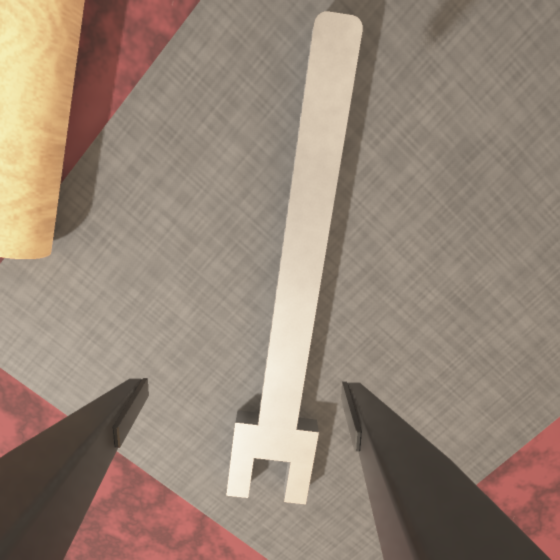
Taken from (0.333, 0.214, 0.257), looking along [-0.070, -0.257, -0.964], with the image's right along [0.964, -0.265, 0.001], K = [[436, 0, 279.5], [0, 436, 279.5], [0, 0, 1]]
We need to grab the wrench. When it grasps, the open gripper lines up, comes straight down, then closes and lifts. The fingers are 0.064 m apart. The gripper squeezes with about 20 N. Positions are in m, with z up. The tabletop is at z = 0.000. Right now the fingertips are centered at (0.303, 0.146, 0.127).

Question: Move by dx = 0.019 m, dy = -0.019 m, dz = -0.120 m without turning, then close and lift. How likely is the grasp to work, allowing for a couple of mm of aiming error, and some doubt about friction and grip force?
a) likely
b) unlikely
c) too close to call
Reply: a
